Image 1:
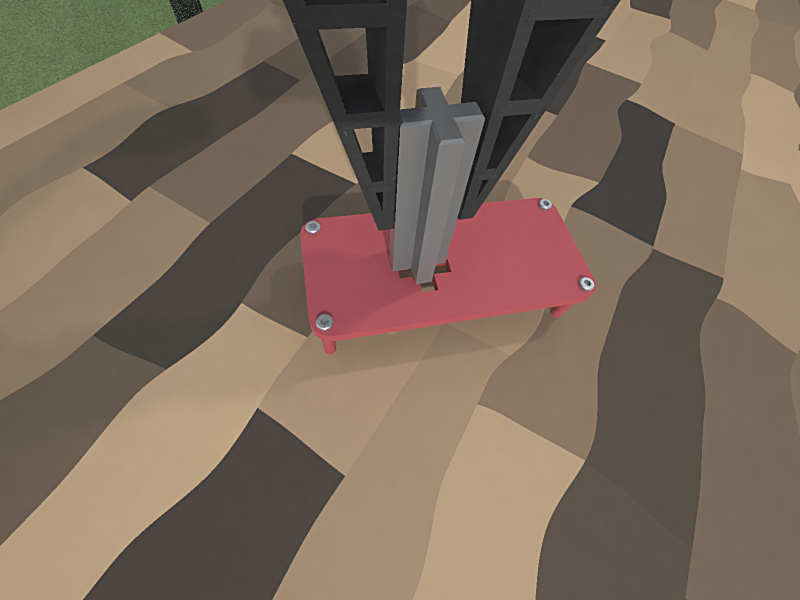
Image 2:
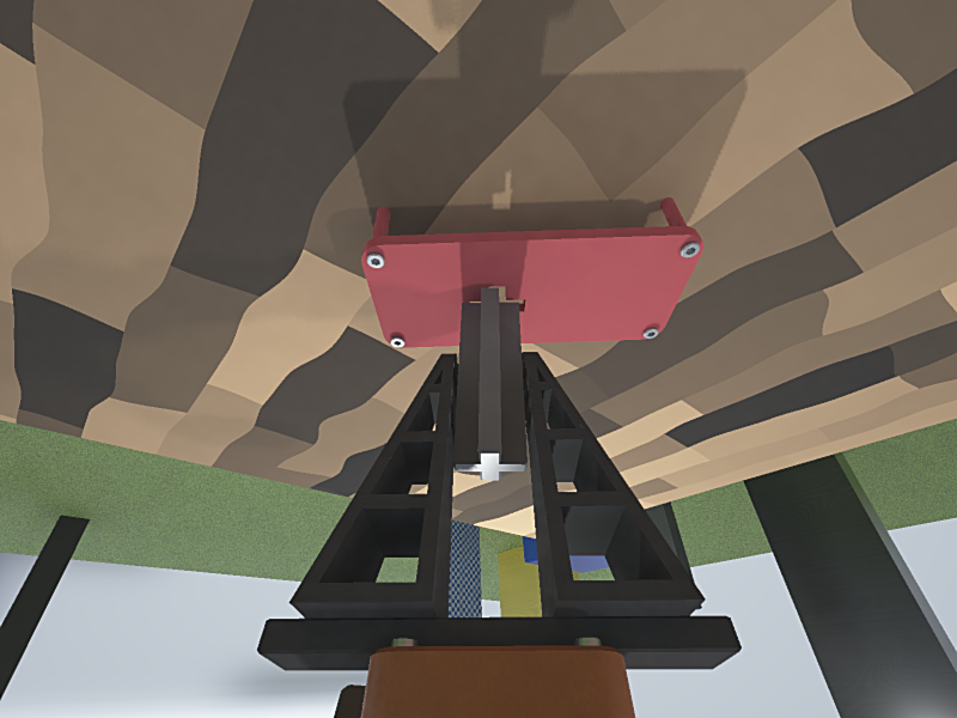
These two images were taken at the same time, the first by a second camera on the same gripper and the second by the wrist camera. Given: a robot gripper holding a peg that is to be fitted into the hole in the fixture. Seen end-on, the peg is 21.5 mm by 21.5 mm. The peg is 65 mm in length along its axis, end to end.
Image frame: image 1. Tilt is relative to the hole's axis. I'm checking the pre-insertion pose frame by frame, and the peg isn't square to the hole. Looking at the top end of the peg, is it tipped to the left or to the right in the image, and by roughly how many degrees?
To the left, about 2°

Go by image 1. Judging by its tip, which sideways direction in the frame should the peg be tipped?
Left

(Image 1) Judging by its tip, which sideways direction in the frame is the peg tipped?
Right

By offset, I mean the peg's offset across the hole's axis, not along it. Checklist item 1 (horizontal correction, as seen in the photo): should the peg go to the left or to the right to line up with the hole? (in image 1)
Right

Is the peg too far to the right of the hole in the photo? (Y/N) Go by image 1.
N

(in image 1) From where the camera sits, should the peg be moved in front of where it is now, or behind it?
in front
